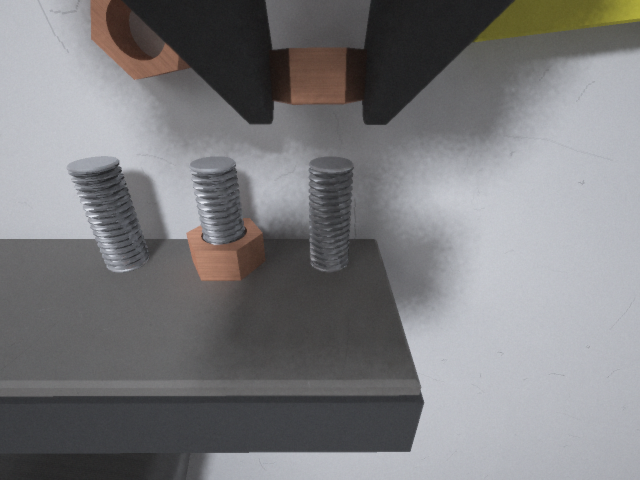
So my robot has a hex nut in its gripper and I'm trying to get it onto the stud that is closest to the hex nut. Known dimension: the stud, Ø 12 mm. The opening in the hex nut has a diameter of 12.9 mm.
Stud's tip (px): (331, 162)
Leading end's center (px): (318, 100)
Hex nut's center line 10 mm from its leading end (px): (317, 51)
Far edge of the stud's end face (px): (330, 156)
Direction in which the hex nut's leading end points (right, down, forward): [0.01, 0.88, 0.47]
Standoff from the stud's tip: 14.7 mm
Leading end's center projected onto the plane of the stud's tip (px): (318, 162)
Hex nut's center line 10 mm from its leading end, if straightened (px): (318, 50)
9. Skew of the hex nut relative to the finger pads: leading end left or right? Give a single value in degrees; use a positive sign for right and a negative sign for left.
0.6
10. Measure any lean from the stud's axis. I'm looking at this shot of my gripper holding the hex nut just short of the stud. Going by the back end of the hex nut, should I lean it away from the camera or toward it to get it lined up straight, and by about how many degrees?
Toward the camera, 2.4°
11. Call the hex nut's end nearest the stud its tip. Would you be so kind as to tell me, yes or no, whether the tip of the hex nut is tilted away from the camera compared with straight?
No
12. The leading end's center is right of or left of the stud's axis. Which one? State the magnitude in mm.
3.3 mm left
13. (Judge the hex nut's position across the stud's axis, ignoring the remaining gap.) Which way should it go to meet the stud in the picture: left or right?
Right
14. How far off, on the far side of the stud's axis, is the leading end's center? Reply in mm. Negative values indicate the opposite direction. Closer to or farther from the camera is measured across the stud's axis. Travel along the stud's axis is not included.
0.1
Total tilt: 2.5°
